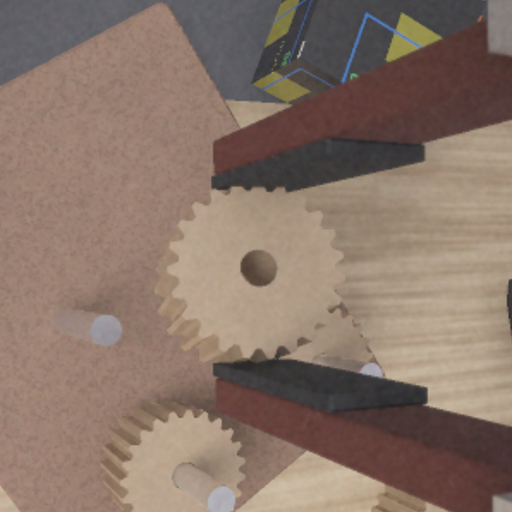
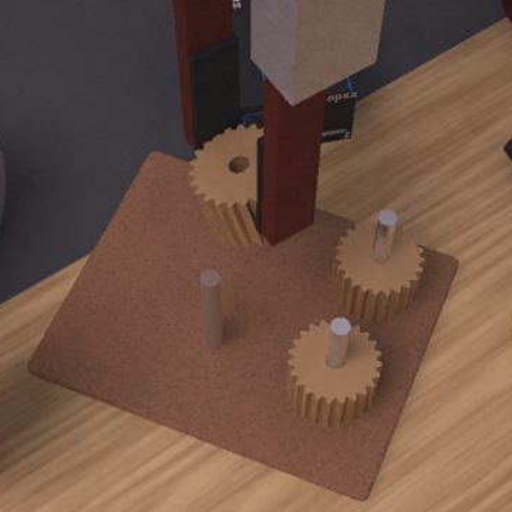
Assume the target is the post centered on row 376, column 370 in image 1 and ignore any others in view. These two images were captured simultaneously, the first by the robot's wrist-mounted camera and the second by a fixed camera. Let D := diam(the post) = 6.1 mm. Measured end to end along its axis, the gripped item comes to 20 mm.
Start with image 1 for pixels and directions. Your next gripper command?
Swing the gripped item's tail end 9° down in the image and 12° farther from the camera, pivoting on its leading end. Move the gripped item 14 mm down in the image and 40 mm farther from the camera. Then guide it straight on.
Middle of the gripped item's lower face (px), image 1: [234, 288]
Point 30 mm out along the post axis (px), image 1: [455, 394]
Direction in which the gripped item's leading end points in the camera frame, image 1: [-0.25, 0.19, 0.95]
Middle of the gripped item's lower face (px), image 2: [255, 206]
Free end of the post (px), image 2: [387, 217]
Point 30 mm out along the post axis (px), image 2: [399, 160]
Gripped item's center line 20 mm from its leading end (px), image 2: [238, 164]
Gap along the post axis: 12 mm
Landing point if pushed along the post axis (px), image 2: [255, 227]
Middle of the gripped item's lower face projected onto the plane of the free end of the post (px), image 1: [213, 288]
